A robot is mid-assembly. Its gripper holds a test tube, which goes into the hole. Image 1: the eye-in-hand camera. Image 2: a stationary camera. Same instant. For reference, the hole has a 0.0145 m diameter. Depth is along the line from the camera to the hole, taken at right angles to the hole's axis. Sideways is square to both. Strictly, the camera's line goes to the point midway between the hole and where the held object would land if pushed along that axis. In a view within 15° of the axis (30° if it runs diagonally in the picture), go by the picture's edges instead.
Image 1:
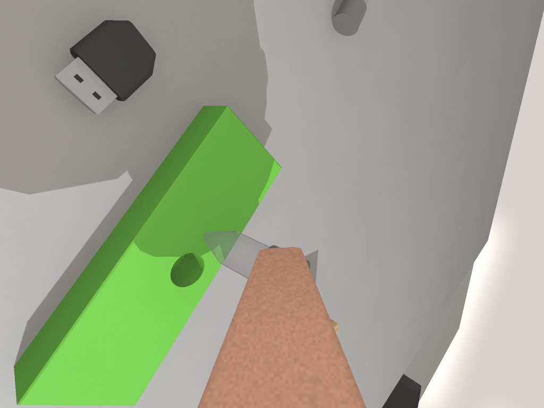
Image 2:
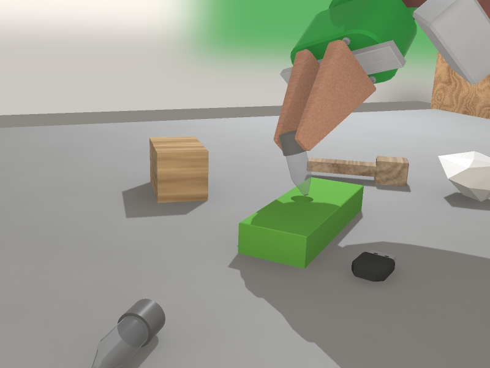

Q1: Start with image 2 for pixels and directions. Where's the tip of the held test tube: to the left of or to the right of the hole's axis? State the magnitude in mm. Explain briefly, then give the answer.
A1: Tip at (305, 194), hole at (302, 198)
Gap along the axis ≈ 8.1 mm
Pushed straight in, it lands at (305, 207)
Its miss has a component of 3.5 px to the right
Scale that way ≈ 1.59 px/mm
Offset = 3.5 / 1.59 = 2.2 mm
So: 2.2 mm right

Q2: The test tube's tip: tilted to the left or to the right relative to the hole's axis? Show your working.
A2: Tip at (305, 194)
30 mm back along its center line: (294, 147)
If it were straight, that would be at (309, 146)
The difference has a component of 14.7 px to the left
At about 1.68 px/mm, that's 14.7 / 1.68 = 8.8 mm
Its back end leans asin(8.8 / 30) = 17° that way, so its tip points to the right
So: right

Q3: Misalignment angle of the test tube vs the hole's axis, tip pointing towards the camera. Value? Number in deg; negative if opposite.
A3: 3

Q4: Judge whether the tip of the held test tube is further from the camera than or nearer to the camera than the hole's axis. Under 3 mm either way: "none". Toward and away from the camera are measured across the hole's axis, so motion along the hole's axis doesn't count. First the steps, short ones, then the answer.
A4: Image 2: tip at (305, 194), hole at (302, 198)
Image 1: tip at (206, 235), hole at (188, 270)
Let g be the gap along the axis, d the offset away from image 2's camera, and s the offset to the right in image 2
s ≈ 2.2 mm
In image 2 it looks 2.6 mm out along the axis: 0.95 g + 0.3 d = 2.6
In image 1 it looks -13.3 mm across the axis (down is positive): 0.85 d + 0.53 s = -13.3
Solving: g = 8.1 mm, d = -17.0 mm
So: nearer
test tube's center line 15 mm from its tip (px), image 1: (237, 251)
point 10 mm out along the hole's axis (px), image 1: (200, 280)
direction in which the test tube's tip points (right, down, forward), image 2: [0.25, 0.95, 0.19]
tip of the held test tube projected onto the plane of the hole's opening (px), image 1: (195, 228)
